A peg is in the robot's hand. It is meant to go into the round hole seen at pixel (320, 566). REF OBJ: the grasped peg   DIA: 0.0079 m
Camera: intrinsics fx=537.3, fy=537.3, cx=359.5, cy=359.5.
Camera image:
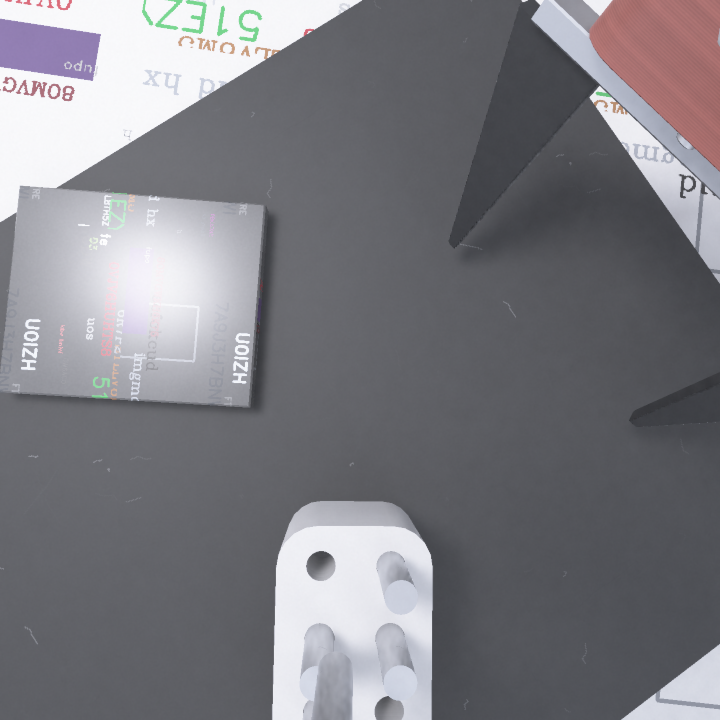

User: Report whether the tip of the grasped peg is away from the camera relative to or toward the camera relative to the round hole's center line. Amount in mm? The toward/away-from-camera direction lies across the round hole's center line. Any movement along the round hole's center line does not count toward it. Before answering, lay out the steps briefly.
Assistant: Leading end at (335, 669), round hole at (320, 566)
Gap along the axis ≈ 24.3 mm
Pushed straight in, it lands at (335, 624)
Its miss has a component of 57.8 px away from the camera
Scale that way ≈ 3.75 px/mm
Offset = 57.8 / 3.75 = 15.4 mm
Final answer: Away, 15.4 mm
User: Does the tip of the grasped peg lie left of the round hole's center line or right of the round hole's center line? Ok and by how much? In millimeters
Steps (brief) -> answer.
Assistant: Leading end at (335, 669), round hole at (320, 566)
Gap along the axis ≈ 24.3 mm
Pushed straight in, it lands at (335, 624)
Its miss has a component of 16.2 px right
Scale that way ≈ 3.66 px/mm
Offset = 16.2 / 3.66 = 4.4 mm
Final answer: Right, 4.4 mm
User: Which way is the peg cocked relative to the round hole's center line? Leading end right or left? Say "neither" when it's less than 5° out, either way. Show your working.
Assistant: Leading end at (335, 669)
10 mm back along its center line: (333, 693)
If it were straight, that would be at (335, 693)
The difference has a component of 1.7 px left
At about 4.78 px/mm, that's 1.7 / 4.78 = 0.4 mm
Its tail end leans asin(0.4 / 10) = 2° that way, so its leading end points right
Final answer: neither
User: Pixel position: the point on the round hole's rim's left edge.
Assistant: (306, 565)
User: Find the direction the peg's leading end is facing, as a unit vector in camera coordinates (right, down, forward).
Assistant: [-0.01, 0.06, 1.00]
